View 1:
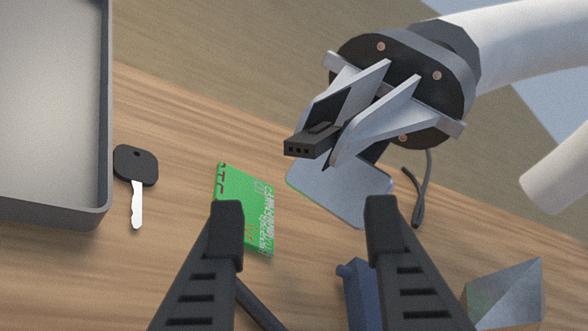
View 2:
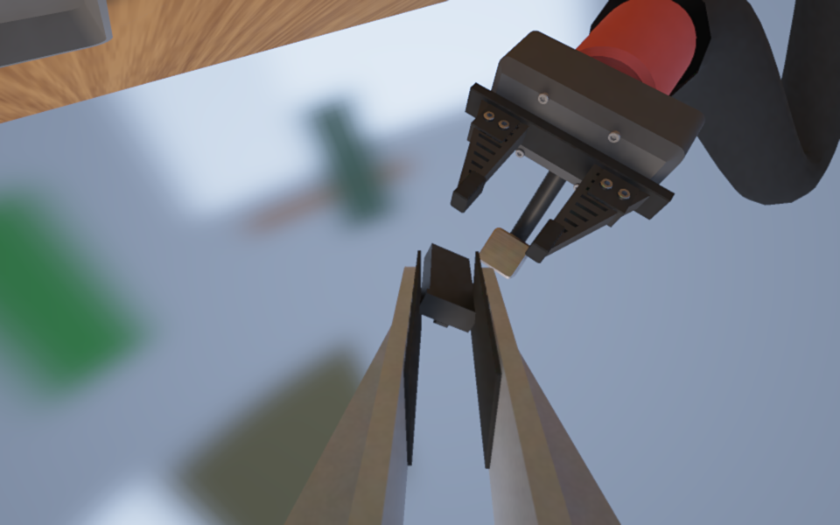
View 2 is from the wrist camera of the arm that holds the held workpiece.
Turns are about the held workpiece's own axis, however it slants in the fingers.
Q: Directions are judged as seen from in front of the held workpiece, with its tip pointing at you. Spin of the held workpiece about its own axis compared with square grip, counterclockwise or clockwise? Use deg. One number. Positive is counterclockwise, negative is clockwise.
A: 25

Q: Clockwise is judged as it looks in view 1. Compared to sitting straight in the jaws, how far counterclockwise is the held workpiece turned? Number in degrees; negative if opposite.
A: 25

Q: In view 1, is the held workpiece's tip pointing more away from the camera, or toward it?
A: toward
